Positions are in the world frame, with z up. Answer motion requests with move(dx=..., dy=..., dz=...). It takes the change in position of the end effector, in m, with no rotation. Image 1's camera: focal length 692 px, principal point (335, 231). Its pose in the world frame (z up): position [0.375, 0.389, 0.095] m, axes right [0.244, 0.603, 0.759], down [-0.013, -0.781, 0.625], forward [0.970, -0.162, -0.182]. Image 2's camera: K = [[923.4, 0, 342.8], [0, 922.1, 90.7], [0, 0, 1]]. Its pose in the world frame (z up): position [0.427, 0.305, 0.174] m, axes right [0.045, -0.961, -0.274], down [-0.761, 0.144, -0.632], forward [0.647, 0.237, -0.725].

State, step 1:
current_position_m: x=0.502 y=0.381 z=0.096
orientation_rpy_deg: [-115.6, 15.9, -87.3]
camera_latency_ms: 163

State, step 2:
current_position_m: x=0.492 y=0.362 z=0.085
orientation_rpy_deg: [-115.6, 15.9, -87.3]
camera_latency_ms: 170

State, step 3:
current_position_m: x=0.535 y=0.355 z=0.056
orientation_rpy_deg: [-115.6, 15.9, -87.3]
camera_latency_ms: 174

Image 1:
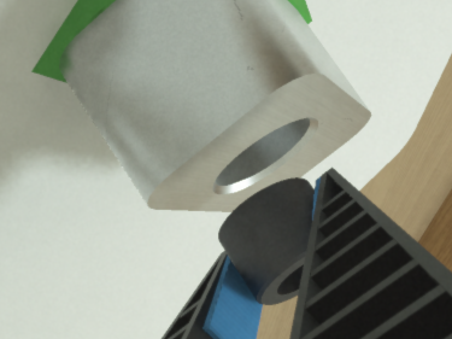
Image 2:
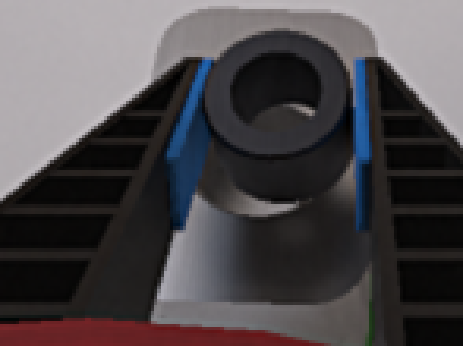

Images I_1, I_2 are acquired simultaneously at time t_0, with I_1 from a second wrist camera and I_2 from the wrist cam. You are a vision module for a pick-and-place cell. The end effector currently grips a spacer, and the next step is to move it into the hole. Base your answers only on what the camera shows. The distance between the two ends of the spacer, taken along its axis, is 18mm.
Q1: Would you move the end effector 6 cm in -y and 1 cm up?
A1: move(dx=0.000, dy=-0.060, dz=0.010)
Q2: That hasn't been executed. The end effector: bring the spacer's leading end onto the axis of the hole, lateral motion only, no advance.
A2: move(dx=0.006, dy=0.006, dz=0.002)
